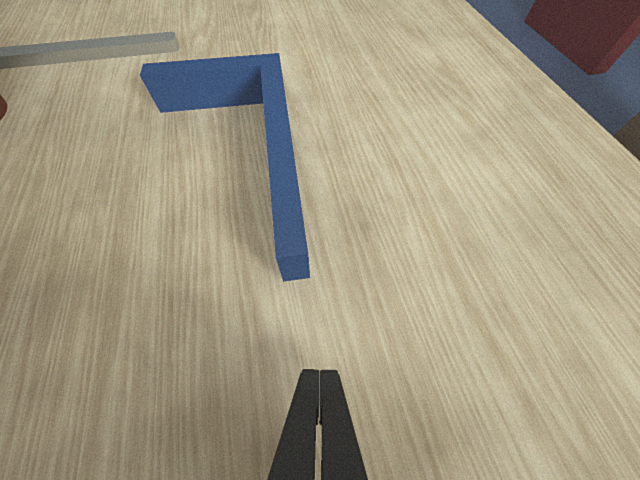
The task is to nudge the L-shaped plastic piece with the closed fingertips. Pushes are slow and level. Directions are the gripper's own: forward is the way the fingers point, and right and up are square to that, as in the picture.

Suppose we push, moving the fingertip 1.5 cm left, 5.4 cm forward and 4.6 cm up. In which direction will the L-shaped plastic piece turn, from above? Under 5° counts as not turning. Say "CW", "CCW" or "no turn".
no turn
